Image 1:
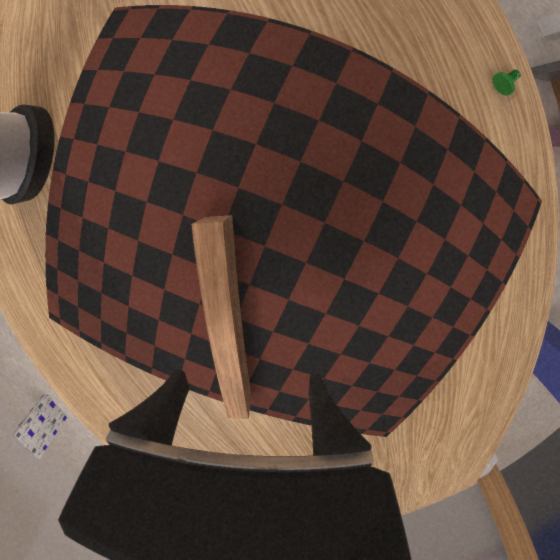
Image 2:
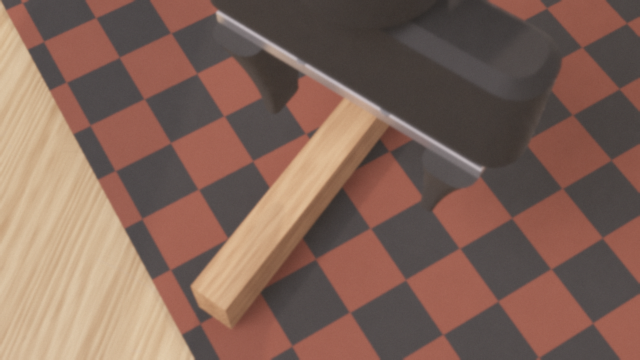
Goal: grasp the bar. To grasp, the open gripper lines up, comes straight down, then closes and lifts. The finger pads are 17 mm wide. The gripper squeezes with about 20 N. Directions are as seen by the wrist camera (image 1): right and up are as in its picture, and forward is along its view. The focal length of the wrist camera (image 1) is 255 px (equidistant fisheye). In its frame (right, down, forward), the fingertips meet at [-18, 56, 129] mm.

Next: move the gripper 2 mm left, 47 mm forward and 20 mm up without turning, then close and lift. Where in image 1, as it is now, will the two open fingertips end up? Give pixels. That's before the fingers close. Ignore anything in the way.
[205, 330] and [300, 331]

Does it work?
Yes

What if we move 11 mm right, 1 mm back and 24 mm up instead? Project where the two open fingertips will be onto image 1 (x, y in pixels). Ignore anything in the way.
[202, 340] and [332, 341]

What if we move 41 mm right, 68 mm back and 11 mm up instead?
[241, 442] and [456, 419]

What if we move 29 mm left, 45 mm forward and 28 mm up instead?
[170, 319] and [260, 321]

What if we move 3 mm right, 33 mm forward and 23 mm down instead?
[209, 393] and [307, 396]
